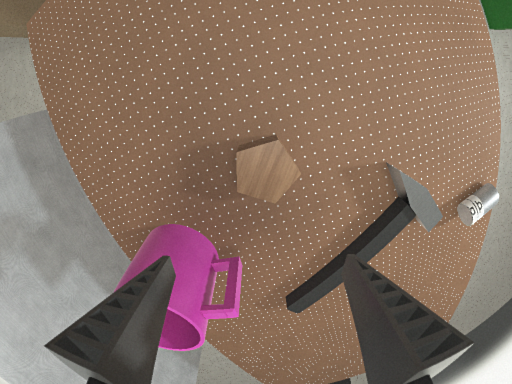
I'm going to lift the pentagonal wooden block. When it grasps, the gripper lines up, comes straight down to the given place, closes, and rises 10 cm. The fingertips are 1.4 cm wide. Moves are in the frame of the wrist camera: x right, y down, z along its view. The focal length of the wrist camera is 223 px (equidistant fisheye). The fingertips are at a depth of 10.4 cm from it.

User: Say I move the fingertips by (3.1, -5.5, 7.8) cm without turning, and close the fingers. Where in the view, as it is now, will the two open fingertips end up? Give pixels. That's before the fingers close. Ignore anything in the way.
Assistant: (241, 170) and (343, 170)

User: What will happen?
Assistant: A finger hits the pentagonal wooden block on the way in.
